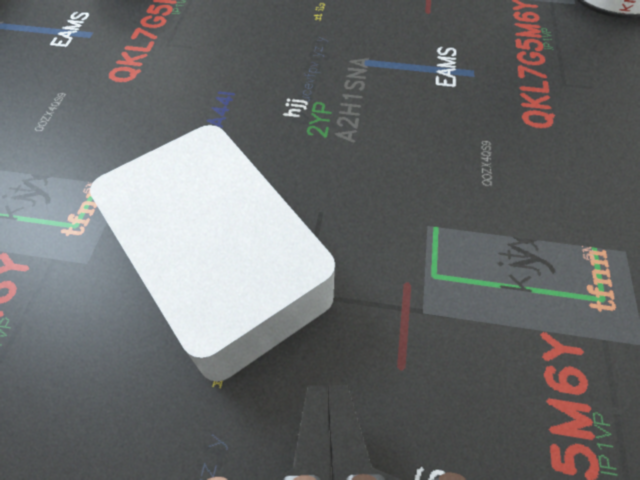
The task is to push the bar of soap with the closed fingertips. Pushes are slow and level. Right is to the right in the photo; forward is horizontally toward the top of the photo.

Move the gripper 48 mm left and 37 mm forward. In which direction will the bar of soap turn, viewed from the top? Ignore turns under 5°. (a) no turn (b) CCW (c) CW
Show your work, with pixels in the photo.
The push goes from (328, 422) to (180, 303).
In the photo, it goes mostly left.
The center of mass is at (213, 242). Projected to the push's height, it's at (215, 247).
The push's line passes below the center of mass.
Pushing left, below the center of mass, turns it clockwise.
Answer: c
